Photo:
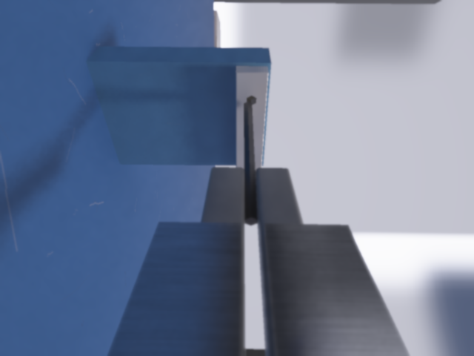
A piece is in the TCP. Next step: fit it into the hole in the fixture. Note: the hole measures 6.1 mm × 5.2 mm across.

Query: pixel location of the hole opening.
(251, 100)
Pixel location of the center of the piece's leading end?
(247, 105)
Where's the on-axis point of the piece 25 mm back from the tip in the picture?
(248, 131)
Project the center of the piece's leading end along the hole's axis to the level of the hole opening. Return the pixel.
(247, 104)
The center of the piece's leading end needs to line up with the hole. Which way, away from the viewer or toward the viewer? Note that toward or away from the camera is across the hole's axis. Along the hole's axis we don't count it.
toward
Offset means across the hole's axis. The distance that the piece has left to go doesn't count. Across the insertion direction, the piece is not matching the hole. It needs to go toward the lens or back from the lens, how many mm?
Toward the lens, 2 mm.
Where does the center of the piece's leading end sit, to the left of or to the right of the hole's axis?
left
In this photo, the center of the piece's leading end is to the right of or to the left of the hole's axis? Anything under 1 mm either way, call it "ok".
left
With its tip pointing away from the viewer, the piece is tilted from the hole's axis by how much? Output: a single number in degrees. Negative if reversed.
-0.1
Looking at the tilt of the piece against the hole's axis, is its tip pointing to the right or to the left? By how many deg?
0.2° left
